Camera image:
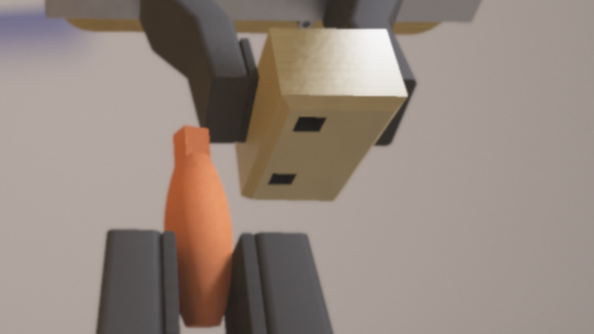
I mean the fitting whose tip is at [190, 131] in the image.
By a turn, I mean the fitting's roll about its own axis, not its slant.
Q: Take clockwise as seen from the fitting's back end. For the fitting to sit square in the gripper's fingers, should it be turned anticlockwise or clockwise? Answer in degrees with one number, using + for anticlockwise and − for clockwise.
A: 20
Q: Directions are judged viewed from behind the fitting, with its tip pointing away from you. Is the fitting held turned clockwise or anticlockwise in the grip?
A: clockwise
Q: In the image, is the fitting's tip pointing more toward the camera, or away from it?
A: away
